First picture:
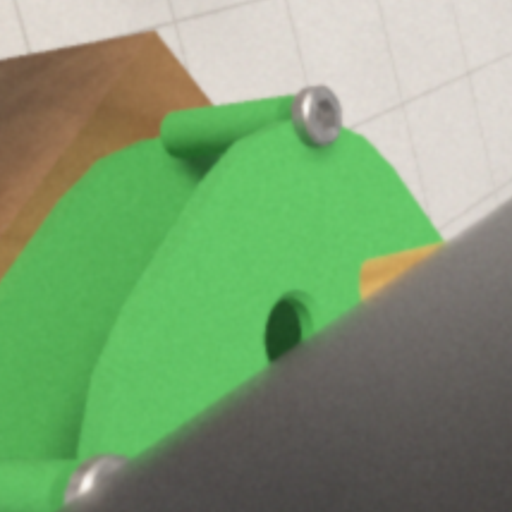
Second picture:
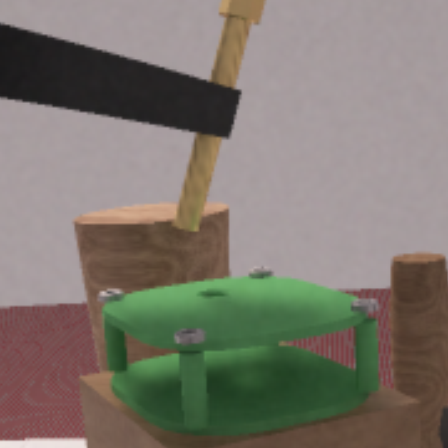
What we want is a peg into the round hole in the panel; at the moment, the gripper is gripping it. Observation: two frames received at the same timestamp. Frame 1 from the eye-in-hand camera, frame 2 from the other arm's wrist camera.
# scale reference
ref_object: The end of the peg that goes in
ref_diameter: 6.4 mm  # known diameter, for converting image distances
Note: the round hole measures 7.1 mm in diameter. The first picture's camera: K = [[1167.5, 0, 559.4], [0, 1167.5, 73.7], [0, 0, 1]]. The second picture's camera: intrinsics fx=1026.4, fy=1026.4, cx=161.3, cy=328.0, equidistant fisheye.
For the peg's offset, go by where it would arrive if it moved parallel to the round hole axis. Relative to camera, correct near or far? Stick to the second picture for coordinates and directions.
Near

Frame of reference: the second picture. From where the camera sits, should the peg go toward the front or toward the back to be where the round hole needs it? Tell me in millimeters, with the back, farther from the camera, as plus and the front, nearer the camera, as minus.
-6.8 mm

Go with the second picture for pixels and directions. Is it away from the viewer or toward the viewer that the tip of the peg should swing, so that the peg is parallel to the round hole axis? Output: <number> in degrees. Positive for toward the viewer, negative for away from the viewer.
-1

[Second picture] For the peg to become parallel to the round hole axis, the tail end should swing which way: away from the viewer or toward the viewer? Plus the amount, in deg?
Toward, 1°

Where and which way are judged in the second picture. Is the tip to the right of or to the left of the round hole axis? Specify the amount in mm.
Left, 5.6 mm

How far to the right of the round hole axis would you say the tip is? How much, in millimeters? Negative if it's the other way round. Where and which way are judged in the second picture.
-5.6

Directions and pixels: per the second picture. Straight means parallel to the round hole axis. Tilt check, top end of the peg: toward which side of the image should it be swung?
Left

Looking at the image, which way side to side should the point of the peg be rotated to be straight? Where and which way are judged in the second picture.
Right
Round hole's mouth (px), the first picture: (295, 336)
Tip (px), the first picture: (375, 298)
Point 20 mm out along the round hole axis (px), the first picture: (478, 330)
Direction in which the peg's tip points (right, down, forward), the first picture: [-0.96, 0.24, 0.15]
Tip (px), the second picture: (185, 228)
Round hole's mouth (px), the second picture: (214, 293)
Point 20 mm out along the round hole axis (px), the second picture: (207, 210)
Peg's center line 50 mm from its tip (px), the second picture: (236, 29)
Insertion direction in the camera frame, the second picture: [0.08, 0.97, 0.23]
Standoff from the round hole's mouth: 15.2 mm
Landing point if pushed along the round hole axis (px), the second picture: (190, 289)
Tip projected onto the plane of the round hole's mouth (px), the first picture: (233, 304)

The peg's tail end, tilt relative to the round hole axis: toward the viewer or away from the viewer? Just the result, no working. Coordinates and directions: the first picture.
Away

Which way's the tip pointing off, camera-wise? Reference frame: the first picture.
Toward the camera.
